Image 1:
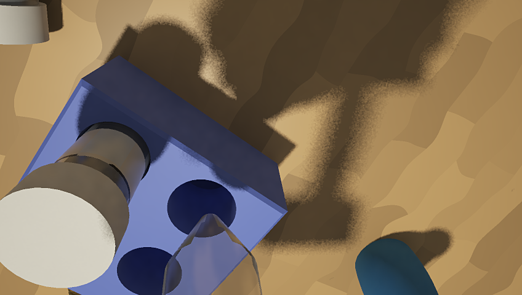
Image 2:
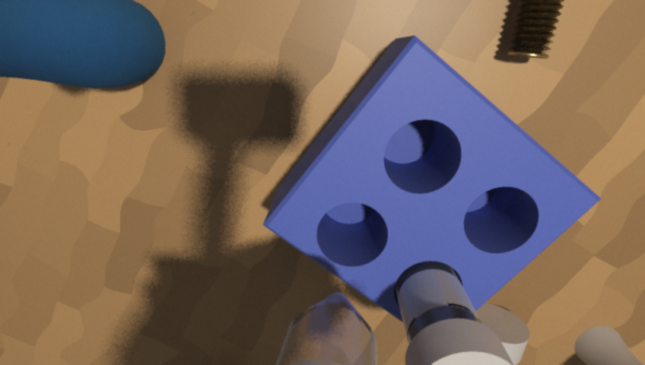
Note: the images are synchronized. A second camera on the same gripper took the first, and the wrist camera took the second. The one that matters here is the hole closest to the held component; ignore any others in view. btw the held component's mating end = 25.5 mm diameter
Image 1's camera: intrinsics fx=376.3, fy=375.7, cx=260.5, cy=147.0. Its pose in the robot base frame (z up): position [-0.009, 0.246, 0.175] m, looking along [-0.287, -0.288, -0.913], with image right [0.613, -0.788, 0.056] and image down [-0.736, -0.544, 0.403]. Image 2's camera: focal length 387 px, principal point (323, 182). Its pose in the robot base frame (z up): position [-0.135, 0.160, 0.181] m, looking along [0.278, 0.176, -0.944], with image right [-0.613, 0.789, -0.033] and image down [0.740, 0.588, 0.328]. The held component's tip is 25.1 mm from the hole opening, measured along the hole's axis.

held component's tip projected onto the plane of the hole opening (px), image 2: (337, 261)
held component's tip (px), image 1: (209, 221)
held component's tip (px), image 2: (337, 300)

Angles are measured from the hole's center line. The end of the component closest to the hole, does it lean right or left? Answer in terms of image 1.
It leans left.

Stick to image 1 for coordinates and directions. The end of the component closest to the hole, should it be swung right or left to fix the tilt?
It should be swung right.
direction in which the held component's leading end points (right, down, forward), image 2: [0.12, -0.25, 0.96]
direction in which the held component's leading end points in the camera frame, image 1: [-0.14, -0.47, 0.87]
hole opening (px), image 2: (352, 235)
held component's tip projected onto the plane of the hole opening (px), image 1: (214, 183)

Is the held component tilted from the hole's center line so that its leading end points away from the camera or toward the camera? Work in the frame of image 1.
toward

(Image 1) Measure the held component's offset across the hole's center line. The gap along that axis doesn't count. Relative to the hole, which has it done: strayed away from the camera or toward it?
toward

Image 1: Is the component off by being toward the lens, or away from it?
Toward the lens, 12.4 mm.
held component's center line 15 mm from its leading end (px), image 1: (211, 254)
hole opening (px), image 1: (201, 209)
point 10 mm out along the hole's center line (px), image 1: (199, 224)
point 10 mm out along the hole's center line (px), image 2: (353, 248)
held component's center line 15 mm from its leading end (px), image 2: (333, 328)

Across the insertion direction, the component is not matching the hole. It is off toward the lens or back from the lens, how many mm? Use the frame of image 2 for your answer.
Back from the lens, 11.4 mm.

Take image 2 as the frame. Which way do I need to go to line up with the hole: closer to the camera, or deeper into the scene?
Closer to the camera.
